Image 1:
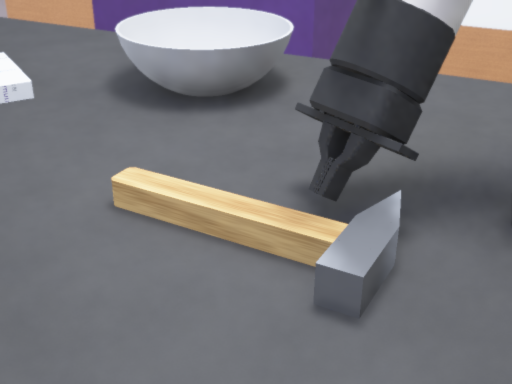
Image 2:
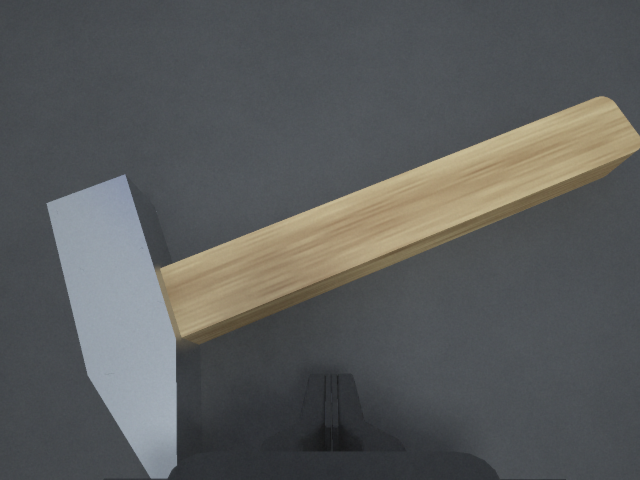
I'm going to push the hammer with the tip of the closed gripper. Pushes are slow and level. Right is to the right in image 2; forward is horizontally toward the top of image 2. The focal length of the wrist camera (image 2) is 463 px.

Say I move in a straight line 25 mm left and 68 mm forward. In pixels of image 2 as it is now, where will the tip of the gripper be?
[263, 211]

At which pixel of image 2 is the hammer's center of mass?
[163, 301]

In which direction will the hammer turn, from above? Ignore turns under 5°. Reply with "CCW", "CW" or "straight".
CCW
